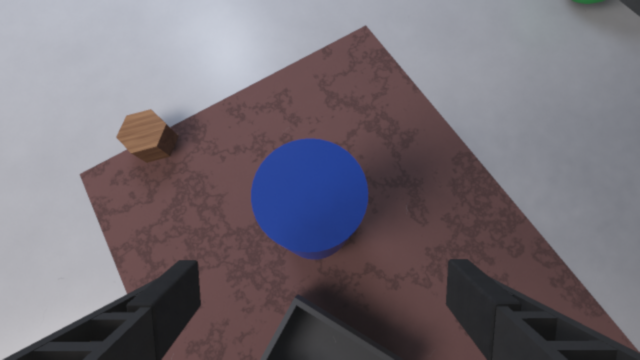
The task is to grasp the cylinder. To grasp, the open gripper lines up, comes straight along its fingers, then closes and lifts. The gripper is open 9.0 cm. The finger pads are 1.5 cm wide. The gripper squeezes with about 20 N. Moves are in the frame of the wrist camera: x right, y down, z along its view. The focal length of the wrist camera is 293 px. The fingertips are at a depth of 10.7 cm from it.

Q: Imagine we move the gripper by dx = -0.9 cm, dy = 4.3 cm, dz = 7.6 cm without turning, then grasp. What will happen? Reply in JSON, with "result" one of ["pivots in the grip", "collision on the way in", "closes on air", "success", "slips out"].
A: {"result": "closes on air"}

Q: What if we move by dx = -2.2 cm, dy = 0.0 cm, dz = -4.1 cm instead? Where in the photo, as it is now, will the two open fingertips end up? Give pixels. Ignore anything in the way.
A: (29, 347) and (427, 346)

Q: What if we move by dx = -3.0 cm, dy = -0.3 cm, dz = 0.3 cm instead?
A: (122, 271) and (362, 271)

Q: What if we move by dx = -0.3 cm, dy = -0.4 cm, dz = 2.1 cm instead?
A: (212, 258) and (419, 257)

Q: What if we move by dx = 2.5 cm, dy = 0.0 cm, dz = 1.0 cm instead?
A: (272, 274) and (498, 274)
